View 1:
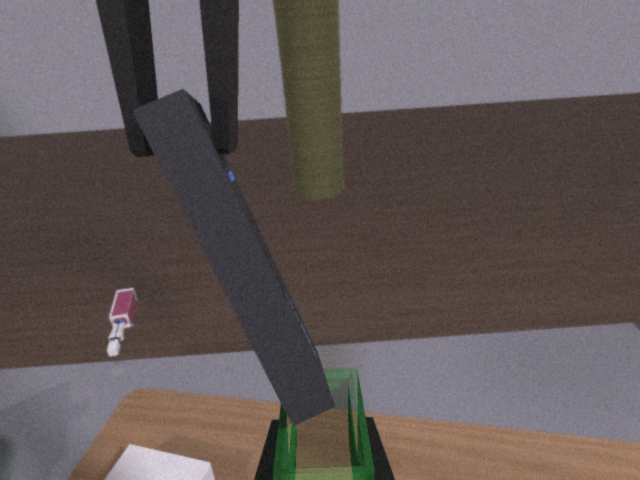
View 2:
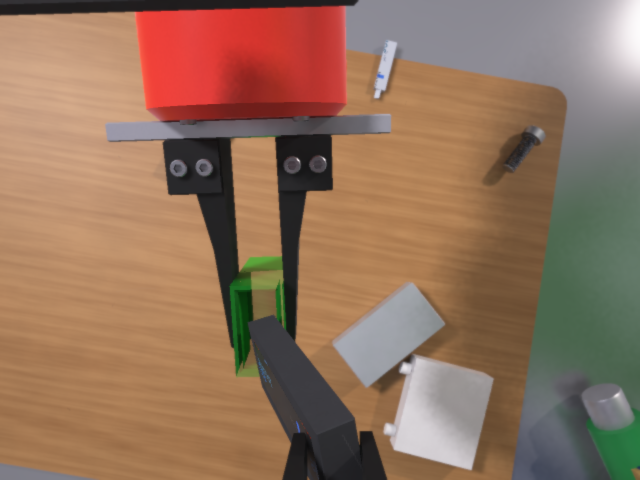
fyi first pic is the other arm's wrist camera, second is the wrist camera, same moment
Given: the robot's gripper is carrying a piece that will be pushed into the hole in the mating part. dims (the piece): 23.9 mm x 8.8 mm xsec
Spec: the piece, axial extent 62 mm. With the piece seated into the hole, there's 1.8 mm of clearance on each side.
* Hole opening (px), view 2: [258, 332]
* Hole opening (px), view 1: [322, 412]
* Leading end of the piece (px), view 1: [307, 385]
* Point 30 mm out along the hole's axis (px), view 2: [243, 374]

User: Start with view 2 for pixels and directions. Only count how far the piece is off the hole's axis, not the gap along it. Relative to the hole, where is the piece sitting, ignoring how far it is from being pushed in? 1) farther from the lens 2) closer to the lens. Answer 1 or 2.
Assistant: 1

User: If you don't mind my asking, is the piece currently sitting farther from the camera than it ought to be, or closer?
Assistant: farther
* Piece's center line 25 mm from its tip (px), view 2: [290, 387]
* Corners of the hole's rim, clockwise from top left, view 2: [237, 293], [275, 292], [278, 369], [242, 370]
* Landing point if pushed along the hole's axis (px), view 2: [268, 347]

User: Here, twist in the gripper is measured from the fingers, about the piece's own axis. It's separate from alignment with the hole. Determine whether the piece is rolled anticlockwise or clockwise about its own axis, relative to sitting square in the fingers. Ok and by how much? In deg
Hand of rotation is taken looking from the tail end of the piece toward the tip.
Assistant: 8° anticlockwise
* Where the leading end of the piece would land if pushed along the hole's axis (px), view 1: [307, 396]
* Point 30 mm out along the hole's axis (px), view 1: [318, 273]

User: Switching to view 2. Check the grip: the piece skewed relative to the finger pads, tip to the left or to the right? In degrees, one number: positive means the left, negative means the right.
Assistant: 22
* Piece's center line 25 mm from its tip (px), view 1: [257, 283]

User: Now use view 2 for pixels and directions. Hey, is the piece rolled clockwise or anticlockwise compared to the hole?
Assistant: Anticlockwise

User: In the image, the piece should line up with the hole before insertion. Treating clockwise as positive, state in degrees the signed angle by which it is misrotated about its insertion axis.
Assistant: -8°
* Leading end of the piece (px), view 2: [267, 350]

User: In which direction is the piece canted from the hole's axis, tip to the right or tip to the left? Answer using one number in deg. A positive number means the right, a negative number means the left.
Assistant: -21
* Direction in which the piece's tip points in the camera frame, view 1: [0.39, 0.89, 0.23]
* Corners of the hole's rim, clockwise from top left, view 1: [294, 375], [347, 374], [358, 461], [287, 463]

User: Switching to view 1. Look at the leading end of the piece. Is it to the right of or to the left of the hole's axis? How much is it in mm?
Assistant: 2.9 mm left

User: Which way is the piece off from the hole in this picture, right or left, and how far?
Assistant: Left, 2.9 mm

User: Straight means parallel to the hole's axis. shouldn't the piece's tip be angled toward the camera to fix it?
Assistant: no

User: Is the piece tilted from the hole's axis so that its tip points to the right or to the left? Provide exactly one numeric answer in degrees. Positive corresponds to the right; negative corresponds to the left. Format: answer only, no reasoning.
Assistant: 22

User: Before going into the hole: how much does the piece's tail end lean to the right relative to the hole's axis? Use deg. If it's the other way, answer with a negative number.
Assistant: -22
